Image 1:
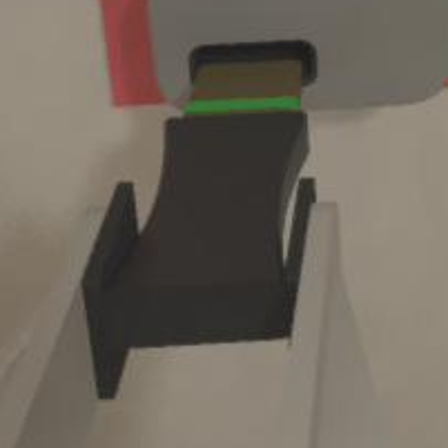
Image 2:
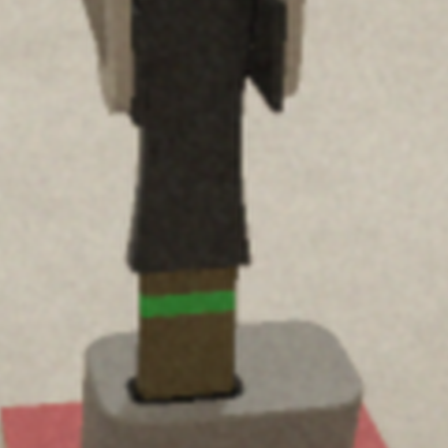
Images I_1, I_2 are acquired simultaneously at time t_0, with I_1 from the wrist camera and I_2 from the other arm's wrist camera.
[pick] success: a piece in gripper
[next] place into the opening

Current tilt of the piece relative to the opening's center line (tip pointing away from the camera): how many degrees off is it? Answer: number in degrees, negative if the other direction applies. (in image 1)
9
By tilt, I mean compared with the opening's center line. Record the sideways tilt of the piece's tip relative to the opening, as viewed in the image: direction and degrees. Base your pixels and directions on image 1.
Right, 2°
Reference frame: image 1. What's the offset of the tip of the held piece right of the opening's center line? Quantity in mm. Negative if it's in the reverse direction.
0
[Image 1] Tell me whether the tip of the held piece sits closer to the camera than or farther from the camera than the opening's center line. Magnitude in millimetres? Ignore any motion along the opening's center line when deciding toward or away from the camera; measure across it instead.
1 mm farther
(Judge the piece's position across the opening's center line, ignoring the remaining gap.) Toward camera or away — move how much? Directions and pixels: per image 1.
1 mm toward the camera.
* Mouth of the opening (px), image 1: x=253, y=66
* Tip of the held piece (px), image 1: x=251, y=75
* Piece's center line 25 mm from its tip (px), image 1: x=236, y=140
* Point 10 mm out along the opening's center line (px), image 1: x=249, y=99
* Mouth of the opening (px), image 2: x=185, y=387
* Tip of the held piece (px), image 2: x=185, y=389
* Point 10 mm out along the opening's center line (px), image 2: x=189, y=341
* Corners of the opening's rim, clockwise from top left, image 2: x=128, y=379, x=232, y=371, x=242, y=394, x=136, y=403
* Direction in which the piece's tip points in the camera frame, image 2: [0.02, 0.93, 0.36]
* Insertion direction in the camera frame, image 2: [-0.01, 0.86, 0.51]
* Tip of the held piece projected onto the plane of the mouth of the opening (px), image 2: x=184, y=391
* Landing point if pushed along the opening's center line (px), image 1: x=251, y=73
